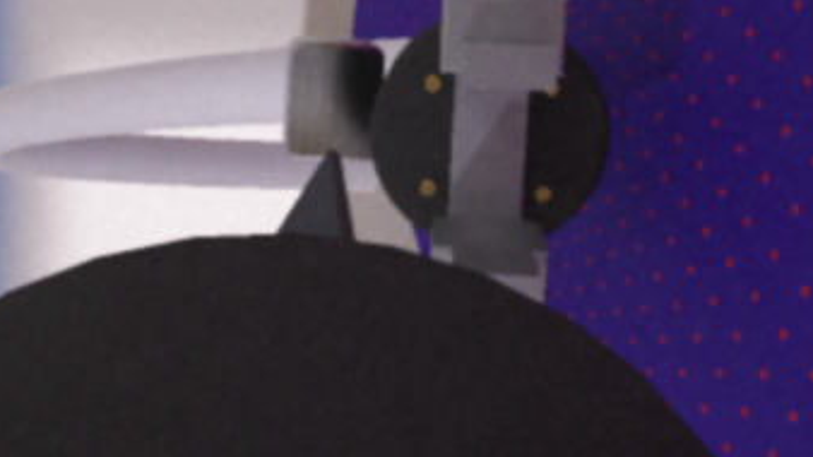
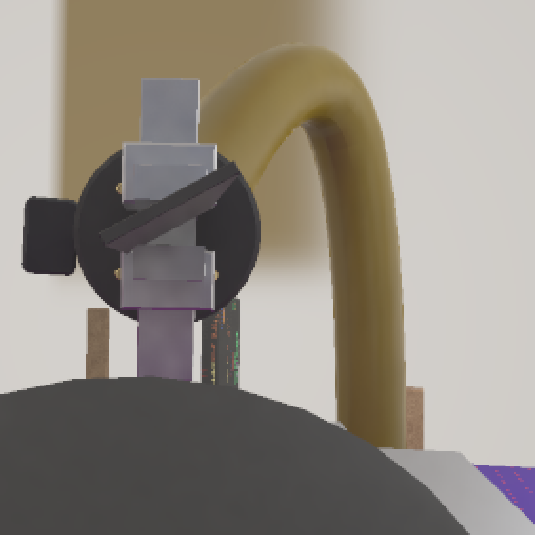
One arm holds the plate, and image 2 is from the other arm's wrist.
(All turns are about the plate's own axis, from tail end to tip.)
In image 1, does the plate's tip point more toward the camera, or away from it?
Away
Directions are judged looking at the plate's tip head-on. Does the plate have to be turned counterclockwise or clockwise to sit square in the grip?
Clockwise
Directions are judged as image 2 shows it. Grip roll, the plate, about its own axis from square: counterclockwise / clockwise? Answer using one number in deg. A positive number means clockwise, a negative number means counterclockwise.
-29
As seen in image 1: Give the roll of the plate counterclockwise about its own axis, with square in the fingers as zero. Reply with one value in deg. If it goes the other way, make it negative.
-29
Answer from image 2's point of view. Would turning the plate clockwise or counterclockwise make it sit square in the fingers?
Clockwise
